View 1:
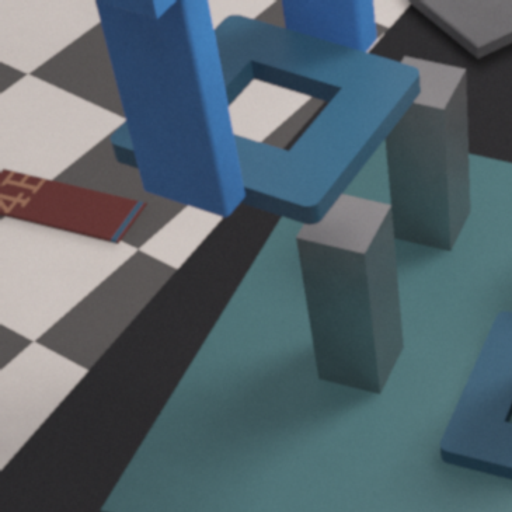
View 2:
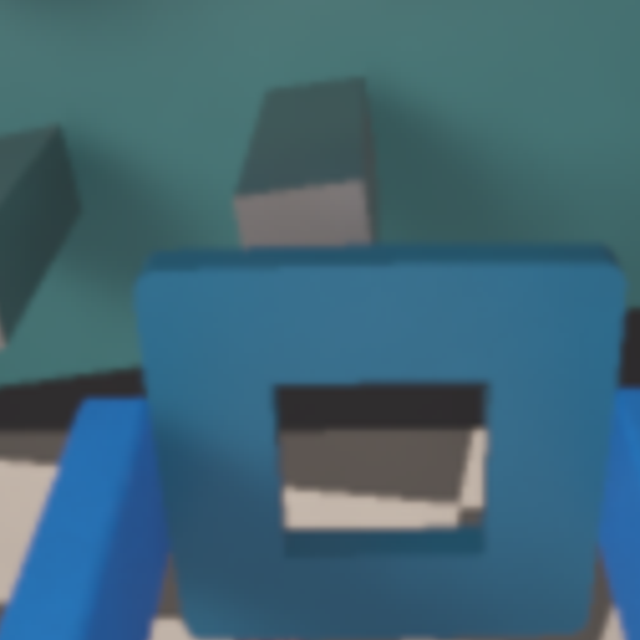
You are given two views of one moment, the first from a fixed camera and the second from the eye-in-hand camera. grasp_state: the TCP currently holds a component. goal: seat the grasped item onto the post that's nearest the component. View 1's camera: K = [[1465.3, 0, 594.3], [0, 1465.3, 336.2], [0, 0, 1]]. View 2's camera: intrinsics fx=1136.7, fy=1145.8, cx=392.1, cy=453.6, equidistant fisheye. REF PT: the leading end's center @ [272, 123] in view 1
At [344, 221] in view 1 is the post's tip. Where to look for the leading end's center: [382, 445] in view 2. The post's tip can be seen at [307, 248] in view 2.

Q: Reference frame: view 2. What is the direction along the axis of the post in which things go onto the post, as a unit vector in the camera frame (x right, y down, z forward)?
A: [-0.02, -0.56, 0.83]

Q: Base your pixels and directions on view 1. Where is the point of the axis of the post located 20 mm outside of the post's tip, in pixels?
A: [336, 163]

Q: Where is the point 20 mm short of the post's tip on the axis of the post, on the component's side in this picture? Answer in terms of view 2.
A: [300, 311]

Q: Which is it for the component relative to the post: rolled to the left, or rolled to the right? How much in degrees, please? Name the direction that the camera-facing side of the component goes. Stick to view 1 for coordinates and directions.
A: left, 6°

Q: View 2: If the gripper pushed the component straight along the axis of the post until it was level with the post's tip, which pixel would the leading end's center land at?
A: [380, 305]

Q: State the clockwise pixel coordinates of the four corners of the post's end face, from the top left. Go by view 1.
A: [324, 190], [391, 205], [364, 253], [295, 237]

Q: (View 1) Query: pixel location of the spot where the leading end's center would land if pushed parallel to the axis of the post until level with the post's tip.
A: [290, 236]

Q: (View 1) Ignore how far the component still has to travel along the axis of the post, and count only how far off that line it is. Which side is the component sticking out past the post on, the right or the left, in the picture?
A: left

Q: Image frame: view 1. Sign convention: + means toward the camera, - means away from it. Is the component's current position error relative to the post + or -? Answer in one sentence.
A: The error is +.

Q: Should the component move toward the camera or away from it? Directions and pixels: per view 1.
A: away

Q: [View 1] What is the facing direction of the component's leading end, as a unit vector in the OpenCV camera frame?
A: [-0.04, 0.66, 0.75]

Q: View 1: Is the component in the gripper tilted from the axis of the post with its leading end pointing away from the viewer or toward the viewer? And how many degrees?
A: 0°

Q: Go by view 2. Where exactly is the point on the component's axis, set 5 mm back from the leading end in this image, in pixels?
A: [383, 469]

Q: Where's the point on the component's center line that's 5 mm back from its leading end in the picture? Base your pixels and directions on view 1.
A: [269, 107]

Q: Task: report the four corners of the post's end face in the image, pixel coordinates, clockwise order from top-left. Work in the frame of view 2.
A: [233, 198], [362, 180], [378, 297], [256, 313]

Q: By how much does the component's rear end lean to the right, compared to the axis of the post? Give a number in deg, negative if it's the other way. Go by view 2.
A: 0
